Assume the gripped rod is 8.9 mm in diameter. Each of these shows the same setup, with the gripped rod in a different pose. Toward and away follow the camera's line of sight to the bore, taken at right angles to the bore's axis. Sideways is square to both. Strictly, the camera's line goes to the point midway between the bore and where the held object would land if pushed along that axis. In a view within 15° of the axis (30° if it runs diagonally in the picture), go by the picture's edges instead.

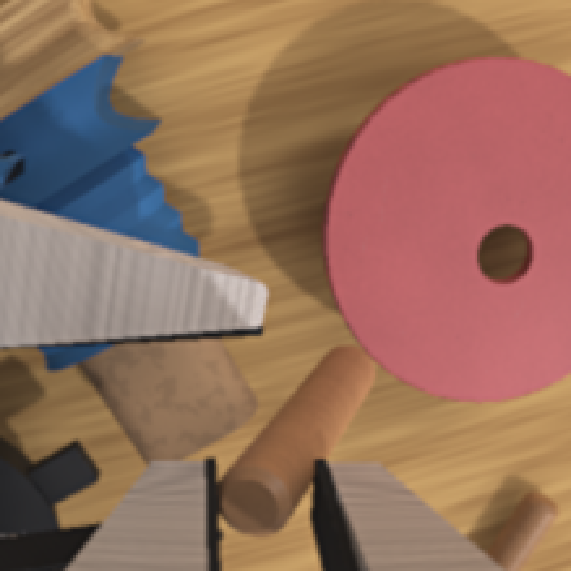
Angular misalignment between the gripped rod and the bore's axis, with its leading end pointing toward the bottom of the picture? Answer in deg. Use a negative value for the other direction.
0.7

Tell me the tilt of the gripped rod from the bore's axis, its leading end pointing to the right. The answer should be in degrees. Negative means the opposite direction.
21.5

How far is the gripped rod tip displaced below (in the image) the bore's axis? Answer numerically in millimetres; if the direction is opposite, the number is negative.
15.8

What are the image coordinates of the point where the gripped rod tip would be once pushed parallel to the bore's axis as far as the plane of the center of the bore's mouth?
(336, 343)

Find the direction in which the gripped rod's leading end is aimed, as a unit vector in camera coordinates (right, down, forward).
[0.37, -0.18, 0.91]

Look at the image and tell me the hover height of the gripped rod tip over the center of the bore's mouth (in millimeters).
13.6 mm

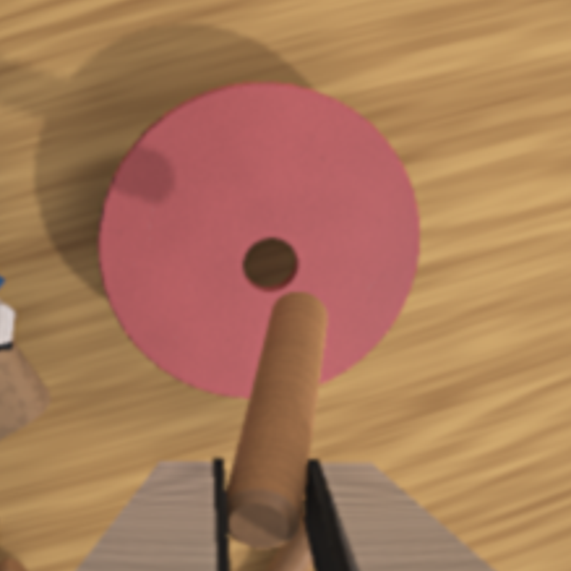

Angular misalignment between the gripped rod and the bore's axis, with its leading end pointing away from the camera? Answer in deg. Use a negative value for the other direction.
-1.4

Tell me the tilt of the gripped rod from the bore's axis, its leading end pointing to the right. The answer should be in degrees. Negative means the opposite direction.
17.6

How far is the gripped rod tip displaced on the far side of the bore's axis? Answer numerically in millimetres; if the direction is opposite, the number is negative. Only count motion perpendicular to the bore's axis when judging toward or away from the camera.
-0.4

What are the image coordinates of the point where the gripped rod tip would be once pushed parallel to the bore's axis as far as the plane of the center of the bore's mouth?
(270, 262)

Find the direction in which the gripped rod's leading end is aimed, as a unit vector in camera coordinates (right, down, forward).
[0.18, -0.41, 0.89]

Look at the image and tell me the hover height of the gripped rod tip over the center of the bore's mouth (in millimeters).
30.6 mm

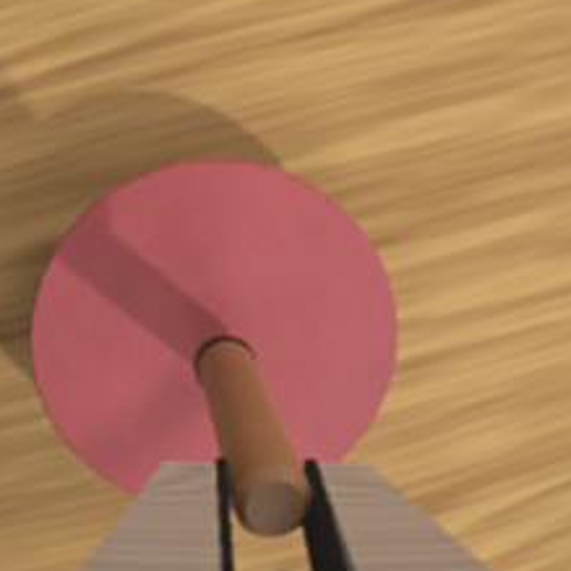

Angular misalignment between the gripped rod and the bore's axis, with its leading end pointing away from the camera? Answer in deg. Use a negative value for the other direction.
0.0

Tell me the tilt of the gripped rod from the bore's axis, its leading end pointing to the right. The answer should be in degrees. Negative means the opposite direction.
-2.4

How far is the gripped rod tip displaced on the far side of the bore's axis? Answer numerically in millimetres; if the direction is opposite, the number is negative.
-1.6

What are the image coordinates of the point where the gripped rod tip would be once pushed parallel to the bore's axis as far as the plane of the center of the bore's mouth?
(224, 356)

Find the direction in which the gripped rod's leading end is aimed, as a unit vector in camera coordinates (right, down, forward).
[-0.08, -0.19, 0.98]

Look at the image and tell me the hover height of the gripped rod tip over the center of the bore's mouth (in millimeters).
4.8 mm

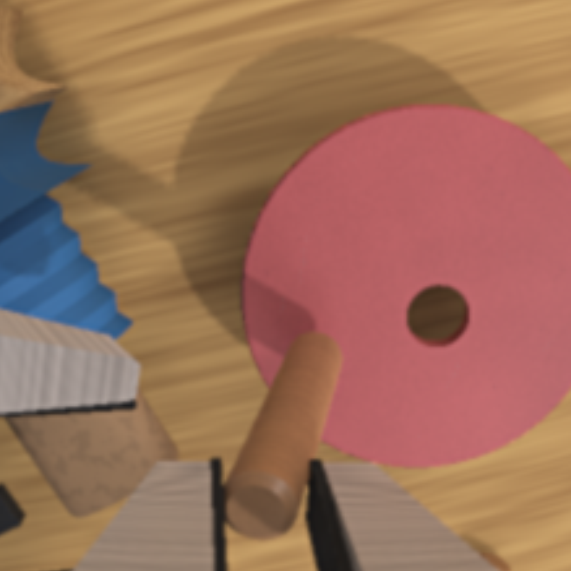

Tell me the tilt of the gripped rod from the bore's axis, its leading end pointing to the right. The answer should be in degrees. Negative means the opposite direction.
9.3

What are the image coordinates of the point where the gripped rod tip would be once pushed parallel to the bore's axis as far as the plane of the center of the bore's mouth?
(314, 347)

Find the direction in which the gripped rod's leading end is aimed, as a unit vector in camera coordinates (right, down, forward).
[0.25, -0.24, 0.94]

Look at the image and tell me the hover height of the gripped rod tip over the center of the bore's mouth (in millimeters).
4.1 mm

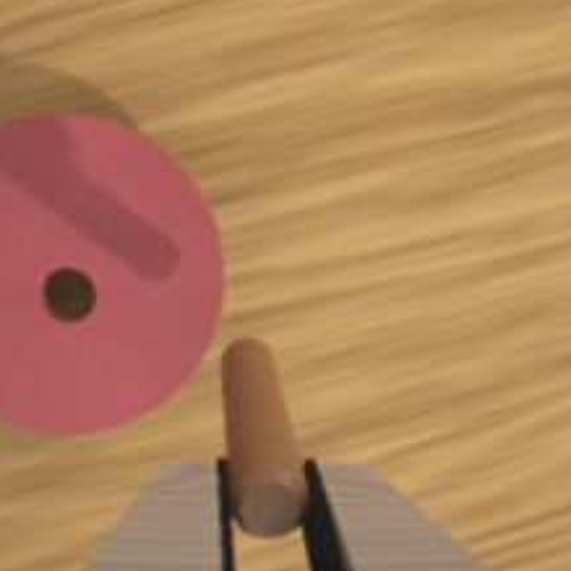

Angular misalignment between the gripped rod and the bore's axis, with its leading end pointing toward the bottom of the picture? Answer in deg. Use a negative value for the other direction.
-3.5

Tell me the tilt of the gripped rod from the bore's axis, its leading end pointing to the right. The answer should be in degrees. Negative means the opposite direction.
-1.7

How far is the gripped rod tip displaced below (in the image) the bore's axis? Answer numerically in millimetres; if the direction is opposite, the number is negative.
5.8

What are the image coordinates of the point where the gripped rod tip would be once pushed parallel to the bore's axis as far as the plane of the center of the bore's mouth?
(244, 327)

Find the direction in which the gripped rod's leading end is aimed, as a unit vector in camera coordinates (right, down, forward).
[0.00, -0.21, 0.98]

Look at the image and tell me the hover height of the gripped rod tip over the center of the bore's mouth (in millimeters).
24.4 mm
